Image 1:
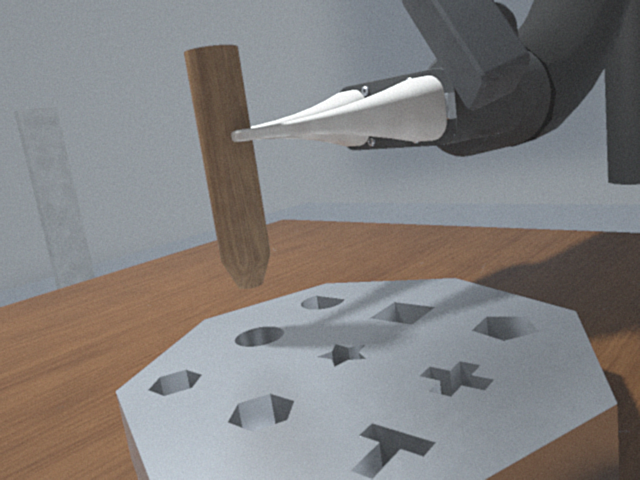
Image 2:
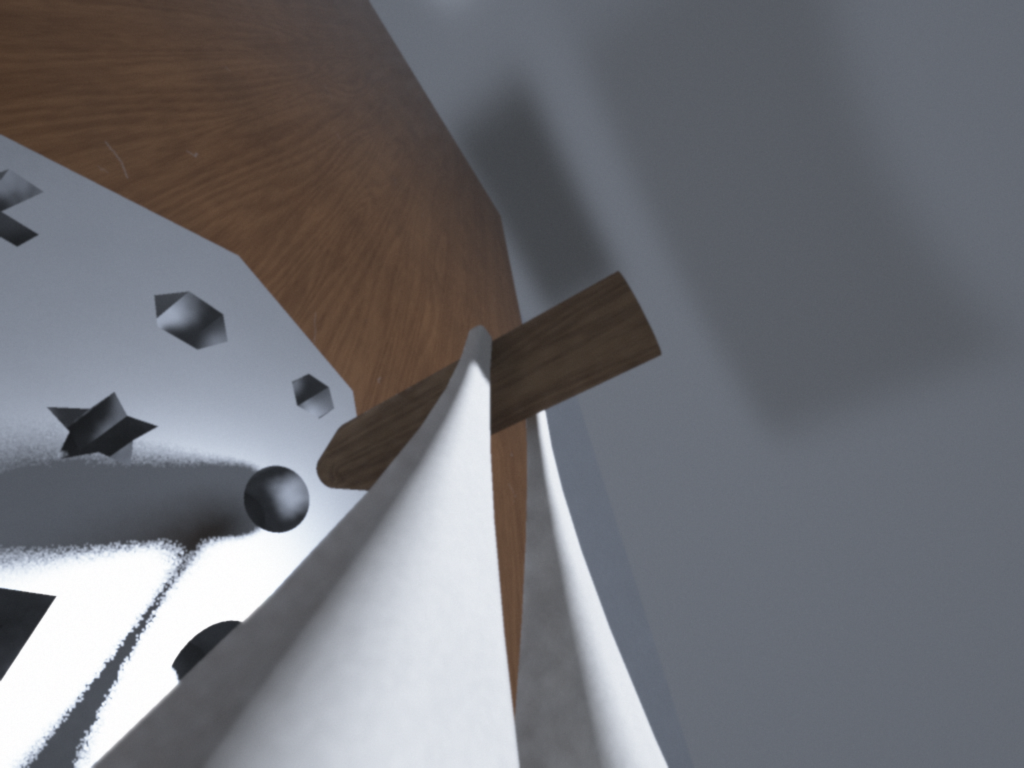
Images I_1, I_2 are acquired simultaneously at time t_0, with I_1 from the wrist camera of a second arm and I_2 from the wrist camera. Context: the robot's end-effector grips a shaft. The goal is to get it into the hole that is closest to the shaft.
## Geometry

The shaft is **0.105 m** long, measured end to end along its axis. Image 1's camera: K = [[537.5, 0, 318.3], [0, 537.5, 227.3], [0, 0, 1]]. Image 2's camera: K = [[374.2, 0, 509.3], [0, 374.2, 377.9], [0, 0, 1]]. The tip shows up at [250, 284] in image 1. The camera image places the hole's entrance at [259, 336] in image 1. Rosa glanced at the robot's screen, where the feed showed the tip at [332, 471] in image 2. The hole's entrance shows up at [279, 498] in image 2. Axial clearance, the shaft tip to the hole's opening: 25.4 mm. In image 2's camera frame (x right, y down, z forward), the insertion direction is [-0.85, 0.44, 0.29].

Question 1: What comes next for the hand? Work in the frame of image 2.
It's lined up and straight, so slide it straight in.
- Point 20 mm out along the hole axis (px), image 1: [252, 295]
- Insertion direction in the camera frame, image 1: [0.14, 0.97, 0.20]
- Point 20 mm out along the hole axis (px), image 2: [320, 477]
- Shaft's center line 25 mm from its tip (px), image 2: [390, 440]
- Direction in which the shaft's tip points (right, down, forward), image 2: [-0.85, 0.44, 0.29]
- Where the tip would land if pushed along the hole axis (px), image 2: [279, 498]
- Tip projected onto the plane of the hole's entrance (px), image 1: [259, 336]
